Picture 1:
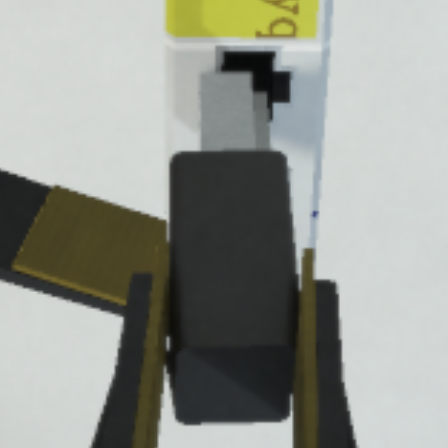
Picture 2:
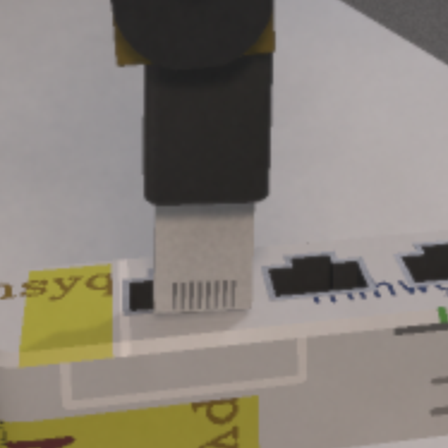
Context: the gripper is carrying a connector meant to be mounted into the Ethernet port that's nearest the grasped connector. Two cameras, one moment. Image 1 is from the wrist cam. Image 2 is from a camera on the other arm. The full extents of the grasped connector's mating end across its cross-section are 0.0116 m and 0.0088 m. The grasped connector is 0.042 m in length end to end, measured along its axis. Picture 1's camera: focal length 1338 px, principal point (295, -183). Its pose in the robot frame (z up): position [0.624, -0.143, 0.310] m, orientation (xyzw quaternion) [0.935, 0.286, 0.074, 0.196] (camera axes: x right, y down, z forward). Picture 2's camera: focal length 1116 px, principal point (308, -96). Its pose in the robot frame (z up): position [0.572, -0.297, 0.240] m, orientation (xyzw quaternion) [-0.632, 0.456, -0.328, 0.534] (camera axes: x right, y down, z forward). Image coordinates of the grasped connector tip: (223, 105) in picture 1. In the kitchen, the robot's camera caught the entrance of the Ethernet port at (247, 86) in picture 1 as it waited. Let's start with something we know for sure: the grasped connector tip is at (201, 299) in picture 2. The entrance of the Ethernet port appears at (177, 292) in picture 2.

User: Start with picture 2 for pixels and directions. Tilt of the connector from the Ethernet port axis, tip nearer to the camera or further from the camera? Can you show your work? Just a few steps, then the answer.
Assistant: If it were straight, the connector would be seen about 60° from end-on
It's seen about 62° from end-on
Its back end leans 62 - 60 = 2° further from the camera, so its tip points nearer to the camera
So: nearer

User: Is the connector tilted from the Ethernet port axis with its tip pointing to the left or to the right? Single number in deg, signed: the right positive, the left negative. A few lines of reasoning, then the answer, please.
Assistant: Tip at (201, 299)
20 mm back along its center line: (204, 142)
If it were straight, that would be at (197, 145)
The difference has a component of 7.1 px to the right
At about 8.43 px/mm, that's 7.1 / 8.43 = 0.8 mm
Its back end leans asin(0.8 / 20) = 2° that way, so its tip points to the left
So: -2

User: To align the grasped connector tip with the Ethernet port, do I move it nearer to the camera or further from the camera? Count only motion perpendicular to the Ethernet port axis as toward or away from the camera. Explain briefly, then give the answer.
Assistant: Picture 2: tip at (201, 299), Ethernet port at (177, 292)
Picture 1: tip at (223, 105), Ethernet port at (247, 86)
Let g be the gap along the axis, d the offset away from picture 2's camera, and s the offset to the right in picture 2
s ≈ 2.9 mm
In picture 2 it looks -1.0 mm out along the axis: 0.87 g + 0.5 d - 0.01 s = -1.0
In picture 1 it looks -3.1 mm across the axis (right is positive): 1.0 d - 0.09 s = -3.1
Solving: g = 0.5 mm, d = -2.8 mm
So: further
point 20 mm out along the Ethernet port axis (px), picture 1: (247, 196)
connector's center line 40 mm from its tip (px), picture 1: (233, 366)
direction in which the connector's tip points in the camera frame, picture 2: [-0.03, 0.99, 0.14]
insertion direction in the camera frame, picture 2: [0.00, 0.98, 0.19]
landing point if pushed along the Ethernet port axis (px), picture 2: (201, 303)
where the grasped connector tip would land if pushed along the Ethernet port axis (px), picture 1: (223, 102)
